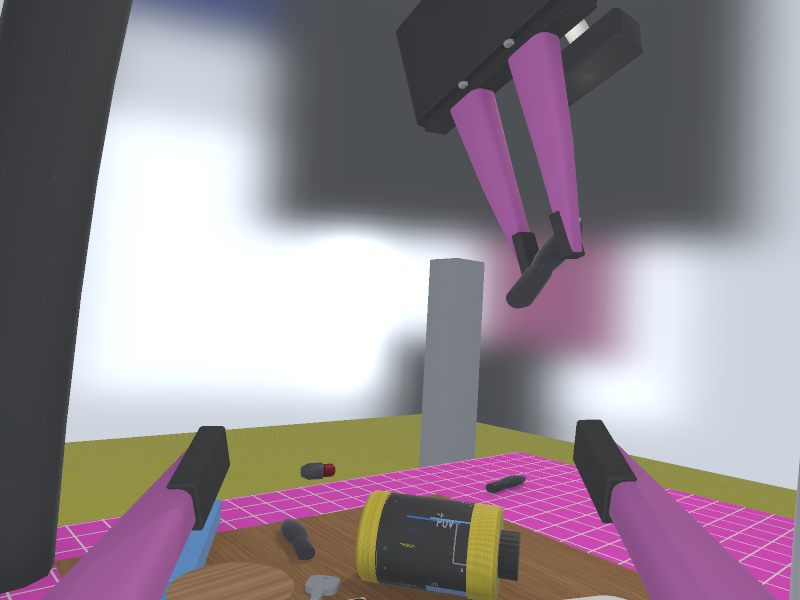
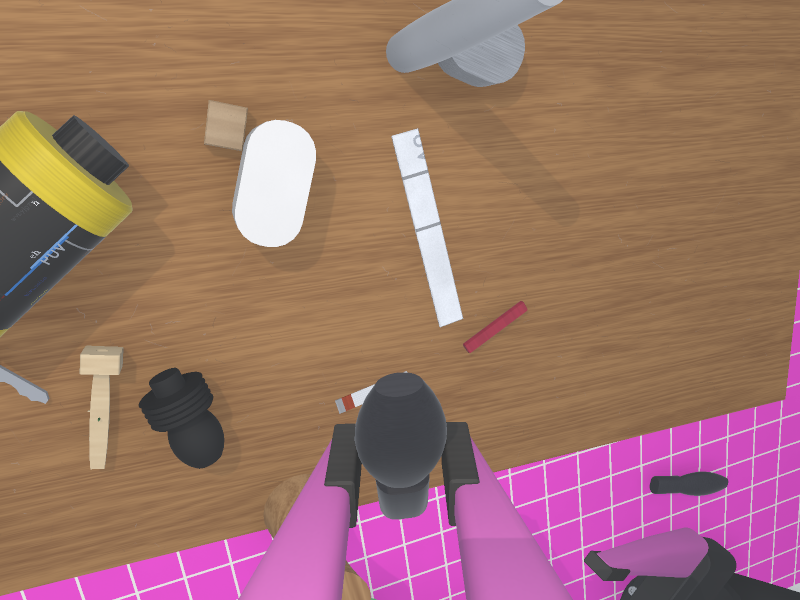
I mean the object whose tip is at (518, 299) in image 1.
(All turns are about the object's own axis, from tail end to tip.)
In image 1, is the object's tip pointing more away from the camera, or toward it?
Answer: Toward

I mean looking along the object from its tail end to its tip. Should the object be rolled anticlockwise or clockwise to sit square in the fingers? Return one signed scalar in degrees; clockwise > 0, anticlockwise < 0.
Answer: 6

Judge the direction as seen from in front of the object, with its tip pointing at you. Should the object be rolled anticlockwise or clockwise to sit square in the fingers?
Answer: Anticlockwise

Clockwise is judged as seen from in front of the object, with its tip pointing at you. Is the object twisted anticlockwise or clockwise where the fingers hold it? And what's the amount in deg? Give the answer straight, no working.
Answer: Clockwise, 6 deg

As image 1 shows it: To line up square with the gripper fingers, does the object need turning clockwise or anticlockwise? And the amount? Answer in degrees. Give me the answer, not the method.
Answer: Anticlockwise, 6 deg
